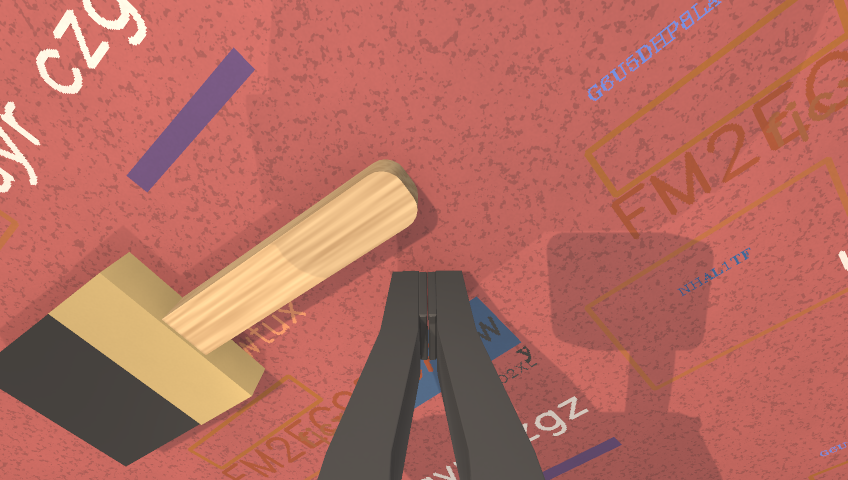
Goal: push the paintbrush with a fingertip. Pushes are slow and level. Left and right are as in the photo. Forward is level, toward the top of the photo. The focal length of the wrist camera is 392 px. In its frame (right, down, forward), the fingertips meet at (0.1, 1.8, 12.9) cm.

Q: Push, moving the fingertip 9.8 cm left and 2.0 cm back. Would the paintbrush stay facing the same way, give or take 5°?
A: Yes.
